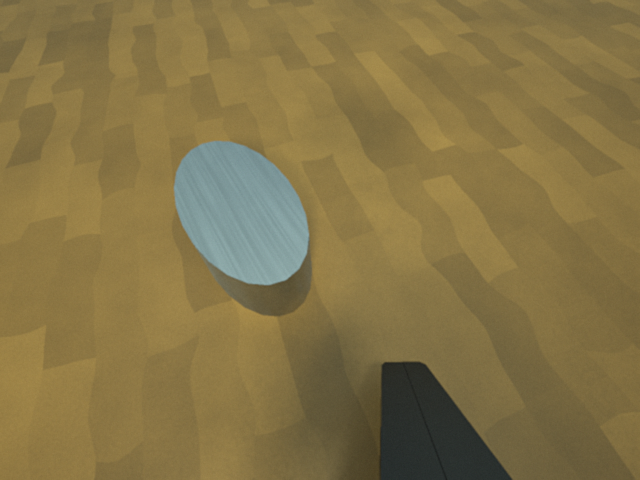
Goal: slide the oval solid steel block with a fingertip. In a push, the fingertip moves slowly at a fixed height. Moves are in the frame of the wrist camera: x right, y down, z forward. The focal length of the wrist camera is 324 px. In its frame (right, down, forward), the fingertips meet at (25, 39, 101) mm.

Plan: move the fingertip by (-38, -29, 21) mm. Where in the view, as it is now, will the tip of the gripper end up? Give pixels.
(285, 267)

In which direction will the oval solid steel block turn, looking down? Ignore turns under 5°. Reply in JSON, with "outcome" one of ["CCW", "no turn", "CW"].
{"outcome": "no turn"}

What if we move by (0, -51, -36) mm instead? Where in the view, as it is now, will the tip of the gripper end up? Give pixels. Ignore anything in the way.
(447, 177)

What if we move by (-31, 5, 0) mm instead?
(302, 380)

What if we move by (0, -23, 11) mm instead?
(394, 286)
